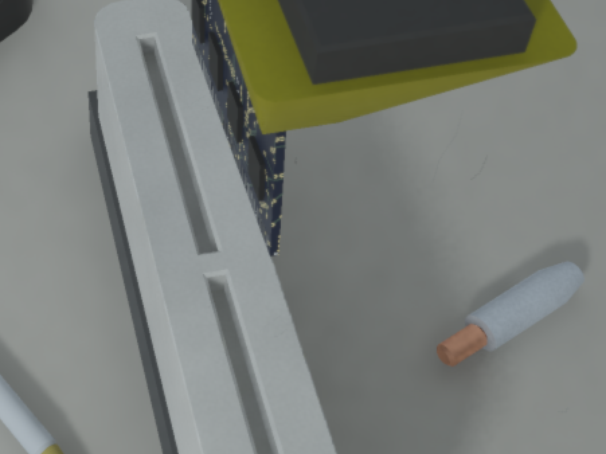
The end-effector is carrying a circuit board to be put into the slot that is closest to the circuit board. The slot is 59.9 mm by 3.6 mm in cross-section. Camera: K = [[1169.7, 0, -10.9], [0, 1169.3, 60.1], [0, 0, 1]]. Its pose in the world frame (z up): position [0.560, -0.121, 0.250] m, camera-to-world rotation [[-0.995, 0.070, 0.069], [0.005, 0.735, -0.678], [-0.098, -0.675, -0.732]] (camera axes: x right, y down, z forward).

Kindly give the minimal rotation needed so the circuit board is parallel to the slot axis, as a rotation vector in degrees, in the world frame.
[-5, -2, 0]
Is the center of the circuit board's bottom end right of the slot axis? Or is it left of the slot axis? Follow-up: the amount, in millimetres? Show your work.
Lower end at (231, 139), slot at (175, 134)
Gap along the axis ≈ 18.3 mm
Pushed straight in, it lands at (226, 195)
Its miss has a component of 54.4 px right
Scale that way ≈ 4.85 px/mm
Offset = 54.4 / 4.85 = 11.2 mm
Answer: 11.2 mm right
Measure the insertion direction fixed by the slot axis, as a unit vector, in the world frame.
[0.00, 0.00, -1.00]
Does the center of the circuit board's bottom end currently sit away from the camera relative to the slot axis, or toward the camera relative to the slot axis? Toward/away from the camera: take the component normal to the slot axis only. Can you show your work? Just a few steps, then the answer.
Lower end at (231, 139), slot at (175, 134)
Gap along the axis ≈ 18.3 mm
Pushed straight in, it lands at (226, 195)
Its miss has a component of 57.4 px toward the camera
Scale that way ≈ 3.79 px/mm
Offset = 57.4 / 3.79 = 15.1 mm
Answer: Toward
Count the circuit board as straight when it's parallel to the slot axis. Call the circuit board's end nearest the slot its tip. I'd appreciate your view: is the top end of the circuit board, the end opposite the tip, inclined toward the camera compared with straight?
No
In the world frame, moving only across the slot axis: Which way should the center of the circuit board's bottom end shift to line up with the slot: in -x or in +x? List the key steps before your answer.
Move right ≈ -11.2 mm, along [-0.99, 0.17, 0.00]
Move away from the camera ≈ 15.1 mm, along [-0.17, -0.99, 0.00]
x: -11.2 × -0.99 + 15.1 × -0.17 = 8.5 mm
Answer: +x
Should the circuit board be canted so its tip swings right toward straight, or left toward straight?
Left
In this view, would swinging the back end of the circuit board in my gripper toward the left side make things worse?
Yes
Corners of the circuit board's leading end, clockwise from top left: (193, 46), (200, 45), (277, 251), (268, 253)
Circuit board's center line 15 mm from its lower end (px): (232, 83)
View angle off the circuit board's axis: 44°
